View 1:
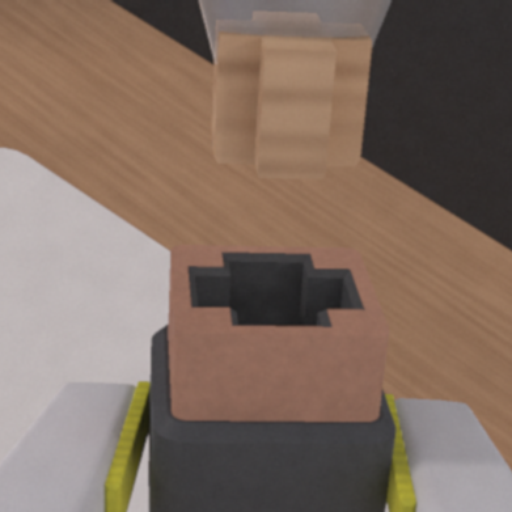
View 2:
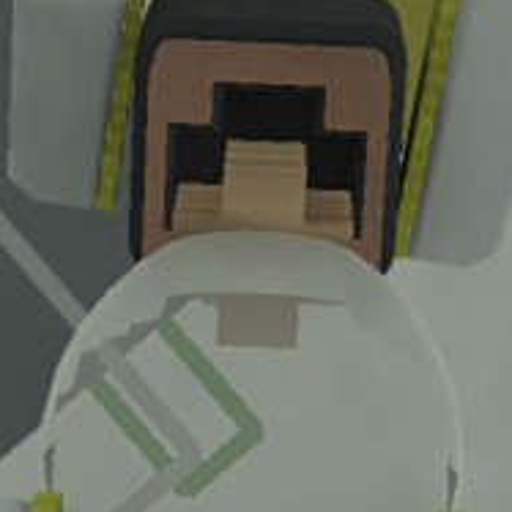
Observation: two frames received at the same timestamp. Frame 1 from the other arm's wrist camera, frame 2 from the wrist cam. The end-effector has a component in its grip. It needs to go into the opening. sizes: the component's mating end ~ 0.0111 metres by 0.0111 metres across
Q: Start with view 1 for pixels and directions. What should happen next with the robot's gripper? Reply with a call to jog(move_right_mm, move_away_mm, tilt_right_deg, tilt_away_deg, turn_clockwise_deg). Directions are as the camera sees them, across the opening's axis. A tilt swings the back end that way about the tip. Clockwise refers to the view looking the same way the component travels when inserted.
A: jog(0.0, 0.0, 0, 0, 0)
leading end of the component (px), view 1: [283, 154]
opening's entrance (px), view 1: [273, 287]
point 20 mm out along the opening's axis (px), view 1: [291, 46]
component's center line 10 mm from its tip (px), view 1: [292, 26]
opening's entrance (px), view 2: [264, 181]
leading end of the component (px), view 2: [262, 222]
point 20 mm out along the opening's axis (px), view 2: [260, 257]
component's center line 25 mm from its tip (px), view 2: [257, 334]
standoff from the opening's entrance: 11.5 mm
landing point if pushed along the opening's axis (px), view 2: [264, 181]
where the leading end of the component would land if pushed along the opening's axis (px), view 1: [273, 287]
